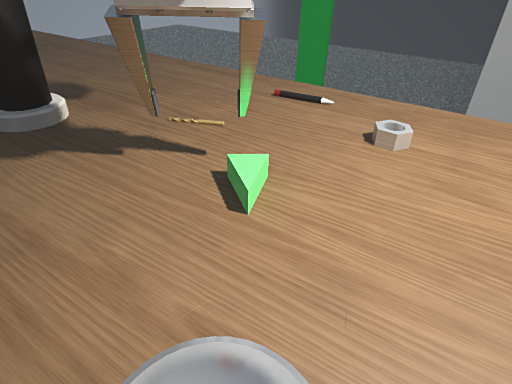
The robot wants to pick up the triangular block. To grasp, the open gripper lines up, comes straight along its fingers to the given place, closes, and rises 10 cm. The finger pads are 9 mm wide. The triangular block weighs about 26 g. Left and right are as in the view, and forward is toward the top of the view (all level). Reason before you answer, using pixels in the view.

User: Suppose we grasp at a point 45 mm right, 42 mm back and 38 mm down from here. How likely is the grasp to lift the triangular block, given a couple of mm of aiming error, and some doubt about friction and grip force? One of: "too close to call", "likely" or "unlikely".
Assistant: Open fingertips: [204, 173] and [286, 173]
Their height above the table: 16 mm
Way in: clear.
The fingers overlap it by 10 mm from their tips.
Width at the pads: 27 mm
Once gripped, the pads press on it about 15° from head-on.
Weight: about 26 g
Center of mass: [247, 176]
The pads can hold that.
Answer: likely
